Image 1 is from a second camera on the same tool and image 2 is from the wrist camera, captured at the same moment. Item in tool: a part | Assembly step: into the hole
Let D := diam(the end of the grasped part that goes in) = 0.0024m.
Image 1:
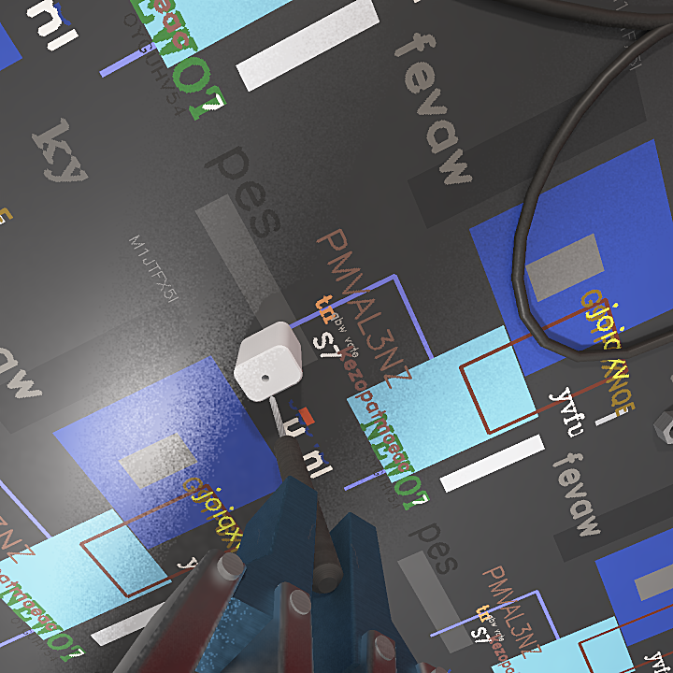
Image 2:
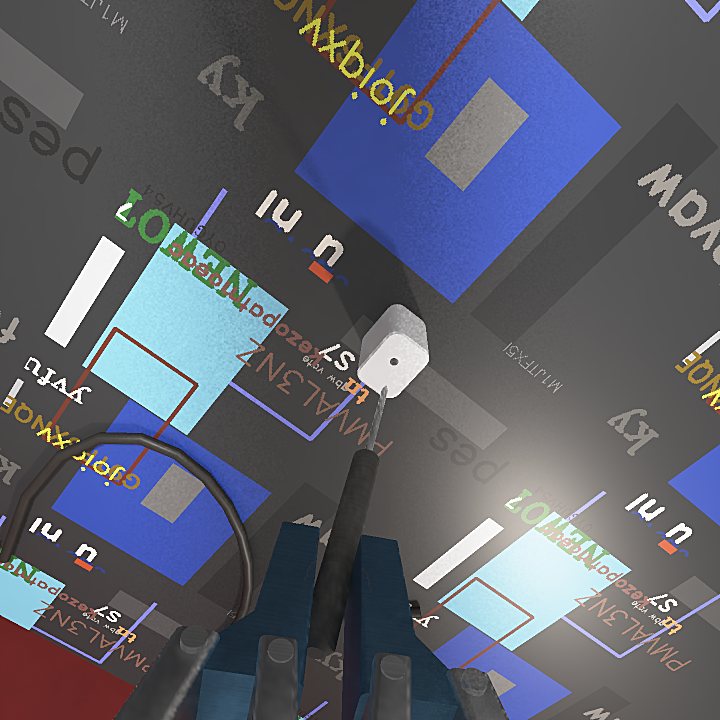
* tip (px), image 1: [271, 396]
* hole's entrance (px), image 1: [265, 378]
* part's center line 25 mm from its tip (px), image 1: [279, 423]
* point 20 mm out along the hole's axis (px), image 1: [263, 399]
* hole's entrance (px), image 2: [394, 361]
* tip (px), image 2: [386, 385]
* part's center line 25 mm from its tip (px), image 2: [375, 426]
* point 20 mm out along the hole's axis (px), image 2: [393, 385]
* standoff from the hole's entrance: 17 mm
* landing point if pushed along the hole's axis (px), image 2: [387, 365]
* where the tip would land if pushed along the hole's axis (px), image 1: [272, 377]
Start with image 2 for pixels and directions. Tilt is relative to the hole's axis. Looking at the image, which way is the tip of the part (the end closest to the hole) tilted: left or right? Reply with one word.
right
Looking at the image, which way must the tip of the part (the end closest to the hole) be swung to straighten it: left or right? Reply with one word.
left
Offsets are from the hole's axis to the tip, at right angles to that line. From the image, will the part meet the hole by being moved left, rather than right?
No
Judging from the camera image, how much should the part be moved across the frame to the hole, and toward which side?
3 mm toward the right
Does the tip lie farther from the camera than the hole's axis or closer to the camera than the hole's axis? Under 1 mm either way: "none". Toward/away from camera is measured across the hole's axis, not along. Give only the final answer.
farther
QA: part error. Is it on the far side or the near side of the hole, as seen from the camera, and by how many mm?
Far side, 1 mm
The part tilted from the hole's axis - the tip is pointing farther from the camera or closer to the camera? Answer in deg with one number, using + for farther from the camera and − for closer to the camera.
-6
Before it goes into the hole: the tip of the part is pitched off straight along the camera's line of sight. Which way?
Toward the lens
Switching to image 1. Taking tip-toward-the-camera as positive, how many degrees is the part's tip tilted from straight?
-4 degrees
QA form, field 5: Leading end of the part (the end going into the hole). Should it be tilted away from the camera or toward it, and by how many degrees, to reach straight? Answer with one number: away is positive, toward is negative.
-4°
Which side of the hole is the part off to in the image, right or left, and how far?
Right, 3 mm
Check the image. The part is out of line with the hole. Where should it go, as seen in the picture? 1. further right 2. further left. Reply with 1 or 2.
2
